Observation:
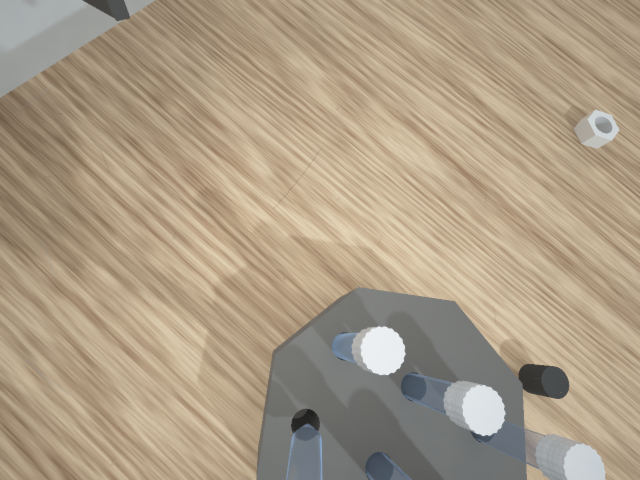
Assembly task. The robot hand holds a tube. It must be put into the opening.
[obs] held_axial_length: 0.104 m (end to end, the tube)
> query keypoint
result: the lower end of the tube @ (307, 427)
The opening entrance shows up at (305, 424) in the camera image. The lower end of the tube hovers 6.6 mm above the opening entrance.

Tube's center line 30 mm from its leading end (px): (304, 472)
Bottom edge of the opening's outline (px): (305, 440)
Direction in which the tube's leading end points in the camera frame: [0.00, 0.00, 1.00]
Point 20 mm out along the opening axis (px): (311, 436)
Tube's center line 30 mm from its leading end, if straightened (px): (317, 447)
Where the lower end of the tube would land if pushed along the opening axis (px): (305, 423)
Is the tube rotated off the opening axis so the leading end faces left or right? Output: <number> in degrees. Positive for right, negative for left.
+8
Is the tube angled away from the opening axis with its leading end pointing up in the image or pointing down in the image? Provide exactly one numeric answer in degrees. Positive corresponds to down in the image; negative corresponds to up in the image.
-16
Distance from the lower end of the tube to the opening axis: 0 mm
